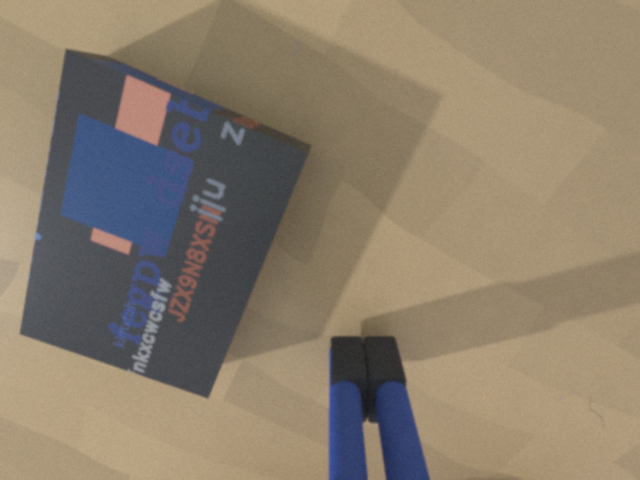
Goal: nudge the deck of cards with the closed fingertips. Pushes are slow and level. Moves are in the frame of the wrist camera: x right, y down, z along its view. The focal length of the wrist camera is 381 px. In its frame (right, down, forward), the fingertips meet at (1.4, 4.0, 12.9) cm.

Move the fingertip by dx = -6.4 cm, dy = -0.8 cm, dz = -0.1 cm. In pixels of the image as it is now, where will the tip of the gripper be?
(173, 333)

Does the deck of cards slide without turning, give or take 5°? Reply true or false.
false
